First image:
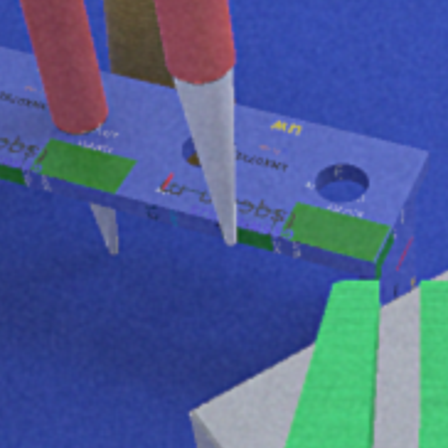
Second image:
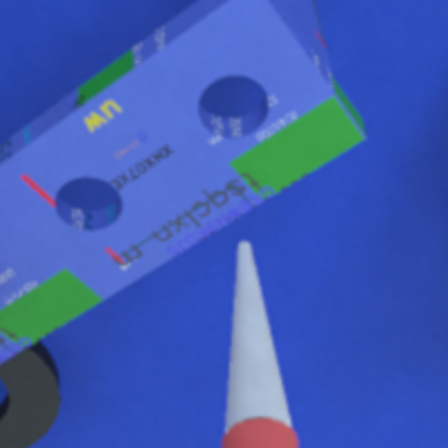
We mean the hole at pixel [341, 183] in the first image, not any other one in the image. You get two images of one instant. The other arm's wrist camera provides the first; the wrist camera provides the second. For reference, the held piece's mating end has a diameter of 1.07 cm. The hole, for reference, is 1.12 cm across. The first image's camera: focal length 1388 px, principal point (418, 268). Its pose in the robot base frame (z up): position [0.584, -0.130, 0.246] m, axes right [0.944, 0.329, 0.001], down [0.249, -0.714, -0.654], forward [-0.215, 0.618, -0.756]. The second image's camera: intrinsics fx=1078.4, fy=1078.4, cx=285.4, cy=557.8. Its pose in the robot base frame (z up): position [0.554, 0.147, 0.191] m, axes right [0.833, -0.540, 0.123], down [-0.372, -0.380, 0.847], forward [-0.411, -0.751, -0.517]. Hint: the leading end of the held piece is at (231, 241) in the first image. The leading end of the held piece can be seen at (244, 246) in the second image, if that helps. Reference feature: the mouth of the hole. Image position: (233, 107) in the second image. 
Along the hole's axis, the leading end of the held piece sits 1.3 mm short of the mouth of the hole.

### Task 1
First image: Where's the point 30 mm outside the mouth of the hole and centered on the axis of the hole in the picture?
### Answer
(335, 71)

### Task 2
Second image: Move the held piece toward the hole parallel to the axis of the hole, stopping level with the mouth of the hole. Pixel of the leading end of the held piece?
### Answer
(243, 241)

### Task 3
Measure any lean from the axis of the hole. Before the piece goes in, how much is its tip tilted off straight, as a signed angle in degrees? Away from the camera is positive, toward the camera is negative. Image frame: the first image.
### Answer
-3°

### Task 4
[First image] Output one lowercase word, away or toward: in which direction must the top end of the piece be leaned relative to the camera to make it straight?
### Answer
toward

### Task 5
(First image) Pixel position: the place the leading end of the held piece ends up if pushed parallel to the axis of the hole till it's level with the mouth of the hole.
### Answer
(231, 245)

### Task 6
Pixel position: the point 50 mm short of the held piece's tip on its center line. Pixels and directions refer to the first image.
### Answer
(196, 33)

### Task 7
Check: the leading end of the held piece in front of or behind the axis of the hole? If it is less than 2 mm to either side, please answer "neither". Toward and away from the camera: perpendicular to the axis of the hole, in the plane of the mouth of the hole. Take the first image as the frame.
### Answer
in front

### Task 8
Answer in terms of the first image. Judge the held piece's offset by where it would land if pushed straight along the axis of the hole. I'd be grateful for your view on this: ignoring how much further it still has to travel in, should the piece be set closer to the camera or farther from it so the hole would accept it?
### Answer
farther

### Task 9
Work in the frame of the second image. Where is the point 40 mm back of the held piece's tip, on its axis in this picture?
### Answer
(258, 422)

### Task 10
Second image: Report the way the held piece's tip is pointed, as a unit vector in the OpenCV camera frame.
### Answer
[-0.07, -0.84, 0.53]

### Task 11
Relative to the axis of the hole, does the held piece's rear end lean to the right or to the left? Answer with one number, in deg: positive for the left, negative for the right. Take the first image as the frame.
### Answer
1

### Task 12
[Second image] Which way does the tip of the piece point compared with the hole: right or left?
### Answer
Right

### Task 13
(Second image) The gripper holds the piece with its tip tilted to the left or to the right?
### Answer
The tip is tilted to the right.
